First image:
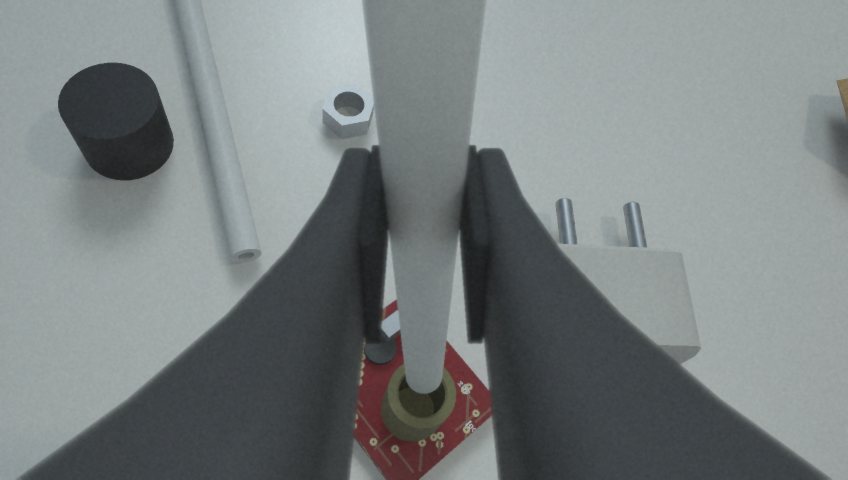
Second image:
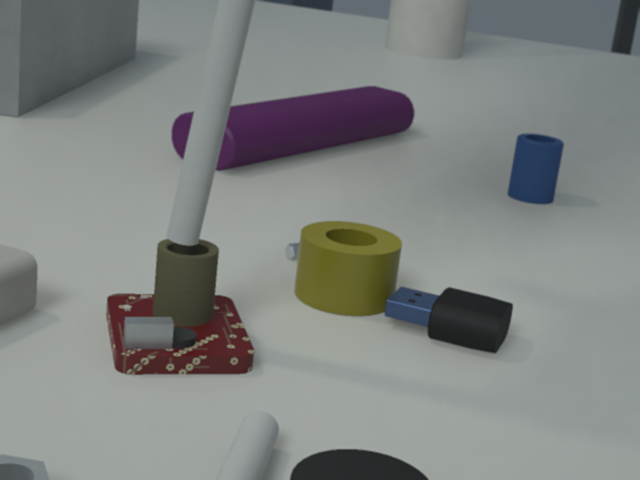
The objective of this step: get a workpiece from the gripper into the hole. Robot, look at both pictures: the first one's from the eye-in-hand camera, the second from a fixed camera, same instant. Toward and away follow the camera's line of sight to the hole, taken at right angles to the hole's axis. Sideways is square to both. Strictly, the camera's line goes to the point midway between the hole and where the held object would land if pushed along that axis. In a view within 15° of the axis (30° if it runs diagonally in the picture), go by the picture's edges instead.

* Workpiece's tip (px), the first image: (424, 375)
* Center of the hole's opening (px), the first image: (422, 392)
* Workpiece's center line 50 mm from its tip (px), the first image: (424, 292)
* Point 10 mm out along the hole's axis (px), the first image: (429, 381)
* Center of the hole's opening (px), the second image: (188, 247)
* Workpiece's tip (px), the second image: (182, 238)
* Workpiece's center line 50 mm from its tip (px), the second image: (231, 24)
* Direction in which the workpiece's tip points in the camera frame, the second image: [-0.25, 0.91, 0.34]
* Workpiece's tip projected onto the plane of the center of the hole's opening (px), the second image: (181, 250)
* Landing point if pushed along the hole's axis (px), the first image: (422, 378)

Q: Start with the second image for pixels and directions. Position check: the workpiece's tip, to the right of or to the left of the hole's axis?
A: Left

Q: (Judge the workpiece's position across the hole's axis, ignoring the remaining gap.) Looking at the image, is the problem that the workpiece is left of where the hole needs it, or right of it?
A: It's left of it.

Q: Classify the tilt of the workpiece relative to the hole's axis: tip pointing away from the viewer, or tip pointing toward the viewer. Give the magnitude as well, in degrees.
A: Away, 3°

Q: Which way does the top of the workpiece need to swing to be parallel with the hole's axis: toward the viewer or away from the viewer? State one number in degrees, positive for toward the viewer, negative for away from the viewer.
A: -3

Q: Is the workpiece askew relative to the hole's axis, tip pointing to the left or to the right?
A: Left

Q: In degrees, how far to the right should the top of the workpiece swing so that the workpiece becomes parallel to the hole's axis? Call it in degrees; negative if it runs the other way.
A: -8

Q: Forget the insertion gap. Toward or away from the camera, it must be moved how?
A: Away from the camera

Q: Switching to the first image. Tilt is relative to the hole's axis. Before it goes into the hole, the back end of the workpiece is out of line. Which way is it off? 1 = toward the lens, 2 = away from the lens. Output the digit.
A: 1
